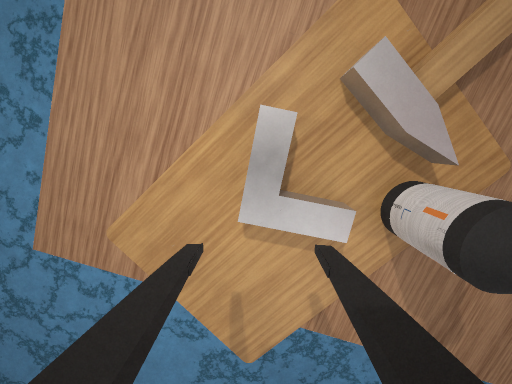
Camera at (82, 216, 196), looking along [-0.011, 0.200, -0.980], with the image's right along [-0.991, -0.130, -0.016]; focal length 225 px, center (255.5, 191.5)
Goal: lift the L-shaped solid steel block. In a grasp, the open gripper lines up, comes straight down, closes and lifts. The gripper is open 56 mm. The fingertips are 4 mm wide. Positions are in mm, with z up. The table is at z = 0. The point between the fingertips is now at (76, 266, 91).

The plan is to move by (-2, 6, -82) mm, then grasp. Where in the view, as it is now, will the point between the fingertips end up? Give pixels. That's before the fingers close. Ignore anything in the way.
(260, 212)

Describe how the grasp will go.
A finger hits the L-shaped solid steel block on the way in.

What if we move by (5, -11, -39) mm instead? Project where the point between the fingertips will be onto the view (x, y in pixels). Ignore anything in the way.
(253, 205)

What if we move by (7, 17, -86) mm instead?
(248, 221)

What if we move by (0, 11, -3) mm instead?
(256, 265)

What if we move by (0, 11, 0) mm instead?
(255, 267)

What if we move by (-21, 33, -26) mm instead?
(283, 281)

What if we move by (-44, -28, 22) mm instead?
(382, 221)

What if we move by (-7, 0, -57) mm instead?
(268, 215)

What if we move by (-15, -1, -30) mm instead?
(282, 228)
